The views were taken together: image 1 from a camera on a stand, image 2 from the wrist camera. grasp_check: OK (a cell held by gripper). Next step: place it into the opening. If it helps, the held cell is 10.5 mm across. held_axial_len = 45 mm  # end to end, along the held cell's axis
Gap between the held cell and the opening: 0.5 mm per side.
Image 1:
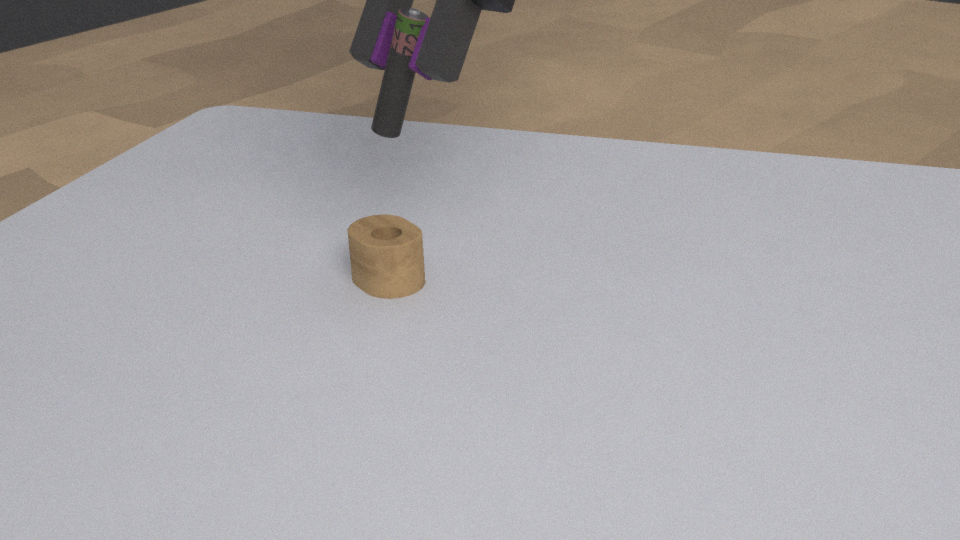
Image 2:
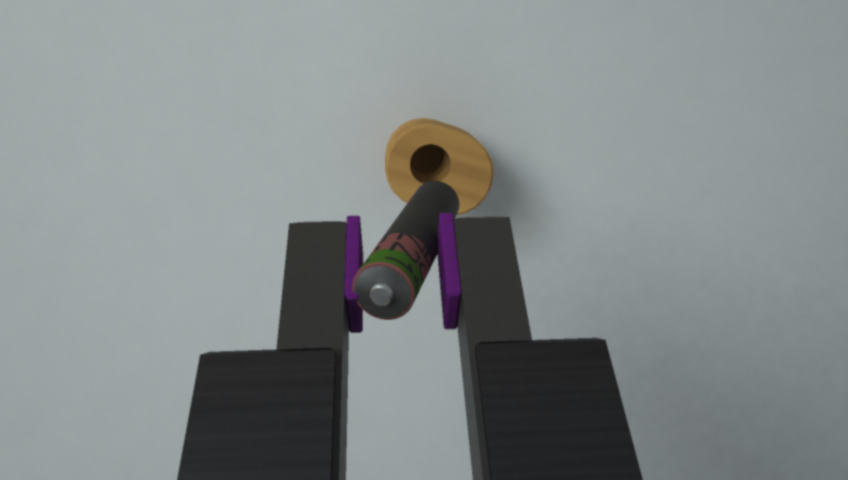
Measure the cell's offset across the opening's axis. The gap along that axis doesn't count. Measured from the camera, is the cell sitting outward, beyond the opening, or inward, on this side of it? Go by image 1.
Outward
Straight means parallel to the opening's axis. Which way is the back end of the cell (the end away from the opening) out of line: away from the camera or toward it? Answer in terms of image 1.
Toward it
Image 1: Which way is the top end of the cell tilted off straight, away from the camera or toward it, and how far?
Toward the camera, 6 degrees
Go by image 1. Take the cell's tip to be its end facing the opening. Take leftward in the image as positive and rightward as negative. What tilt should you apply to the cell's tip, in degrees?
-16°
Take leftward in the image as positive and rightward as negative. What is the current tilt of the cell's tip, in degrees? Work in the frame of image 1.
16°
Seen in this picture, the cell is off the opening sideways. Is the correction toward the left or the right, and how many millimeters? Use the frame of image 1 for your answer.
Toward the left, 2.5 mm
